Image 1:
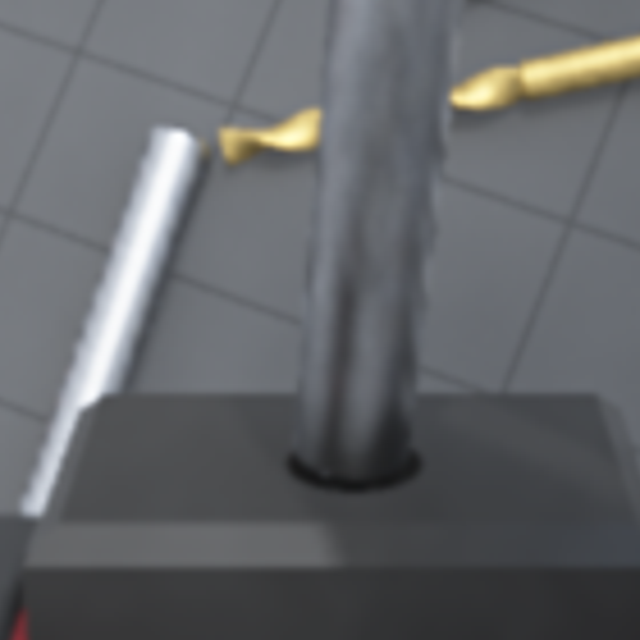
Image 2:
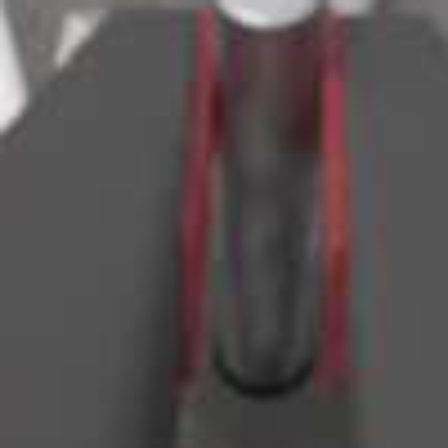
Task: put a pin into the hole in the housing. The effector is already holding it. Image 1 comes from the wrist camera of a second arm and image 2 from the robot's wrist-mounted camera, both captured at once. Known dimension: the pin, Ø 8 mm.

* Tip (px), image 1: [350, 451]
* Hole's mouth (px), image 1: [354, 463]
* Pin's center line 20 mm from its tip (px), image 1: [377, 186]
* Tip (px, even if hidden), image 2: [264, 346]
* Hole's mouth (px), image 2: [265, 354]
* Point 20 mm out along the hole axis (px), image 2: [267, 224]
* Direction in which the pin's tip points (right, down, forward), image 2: [-0.02, 0.62, 0.78]
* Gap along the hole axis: 0.8 mm
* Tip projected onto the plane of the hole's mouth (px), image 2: [264, 351]
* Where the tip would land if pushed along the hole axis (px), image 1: [350, 461]

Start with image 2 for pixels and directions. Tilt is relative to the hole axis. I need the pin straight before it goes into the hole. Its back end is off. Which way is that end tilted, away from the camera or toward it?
Toward the camera.

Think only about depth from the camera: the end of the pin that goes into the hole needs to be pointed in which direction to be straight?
Toward the camera
